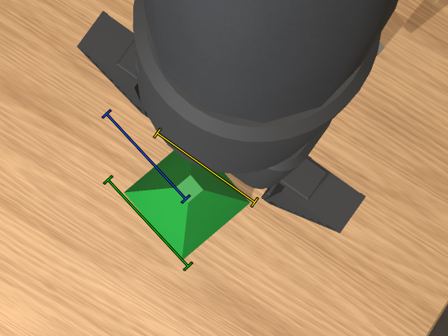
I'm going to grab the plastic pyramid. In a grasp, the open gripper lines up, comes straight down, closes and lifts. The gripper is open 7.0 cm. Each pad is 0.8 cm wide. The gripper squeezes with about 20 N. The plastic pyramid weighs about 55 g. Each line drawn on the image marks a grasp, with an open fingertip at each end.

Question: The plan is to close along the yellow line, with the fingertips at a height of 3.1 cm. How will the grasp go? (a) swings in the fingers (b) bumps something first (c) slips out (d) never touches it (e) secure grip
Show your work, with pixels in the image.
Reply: Open fingertips: (157, 133) and (254, 202)
Way in: clear.
The fingers overlap it by 0.2 cm from their tips.
They meet a corner or a slope.
That's too steep for friction to hold.
Answer: c
